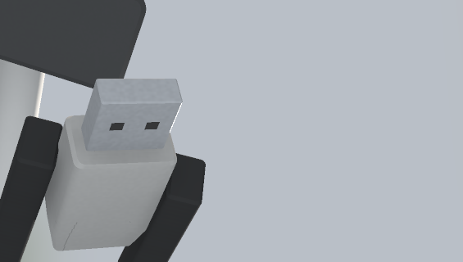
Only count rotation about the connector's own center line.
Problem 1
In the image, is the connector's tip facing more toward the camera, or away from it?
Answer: toward
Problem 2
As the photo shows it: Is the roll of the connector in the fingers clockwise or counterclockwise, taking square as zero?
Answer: counterclockwise
